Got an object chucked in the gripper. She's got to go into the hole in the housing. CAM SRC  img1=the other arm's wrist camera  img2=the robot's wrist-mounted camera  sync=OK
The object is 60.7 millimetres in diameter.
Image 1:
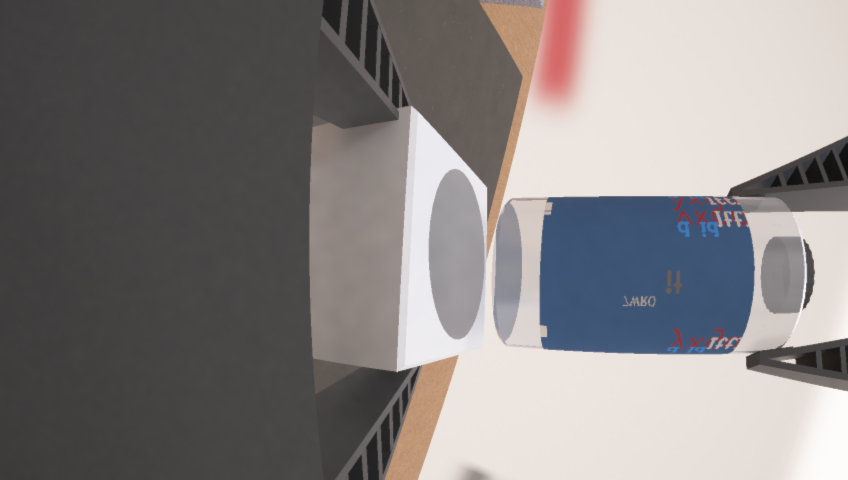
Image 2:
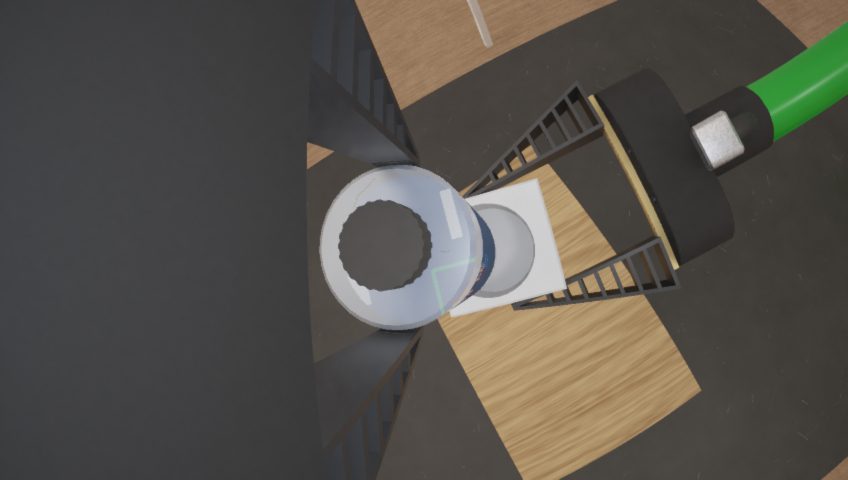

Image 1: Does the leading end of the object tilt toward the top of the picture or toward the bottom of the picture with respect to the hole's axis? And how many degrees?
up, 2.0°
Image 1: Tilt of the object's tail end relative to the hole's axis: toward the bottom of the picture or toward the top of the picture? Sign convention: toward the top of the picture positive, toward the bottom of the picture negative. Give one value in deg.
-2.0
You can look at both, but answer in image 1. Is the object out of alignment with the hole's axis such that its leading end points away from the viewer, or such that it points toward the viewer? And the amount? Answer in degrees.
away, 0.8°
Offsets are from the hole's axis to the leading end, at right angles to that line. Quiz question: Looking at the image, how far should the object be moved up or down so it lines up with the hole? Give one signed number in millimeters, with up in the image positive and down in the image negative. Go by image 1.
+7.2 mm
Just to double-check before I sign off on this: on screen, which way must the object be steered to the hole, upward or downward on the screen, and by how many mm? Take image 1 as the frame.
Upward, 7.2 mm
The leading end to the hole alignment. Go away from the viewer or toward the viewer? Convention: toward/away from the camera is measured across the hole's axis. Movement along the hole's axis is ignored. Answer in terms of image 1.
toward
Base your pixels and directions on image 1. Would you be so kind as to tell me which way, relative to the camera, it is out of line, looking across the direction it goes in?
Away from the camera
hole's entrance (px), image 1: (462, 254)
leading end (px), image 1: (509, 272)
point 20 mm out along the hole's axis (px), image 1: (515, 253)
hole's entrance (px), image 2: (487, 250)
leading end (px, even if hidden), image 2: (449, 253)
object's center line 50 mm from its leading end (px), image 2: (431, 251)
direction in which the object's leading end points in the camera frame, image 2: [0.25, 0.05, 0.97]
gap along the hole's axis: 13.1 mm
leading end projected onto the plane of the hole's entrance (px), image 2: (453, 252)
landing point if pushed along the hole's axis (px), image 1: (479, 272)
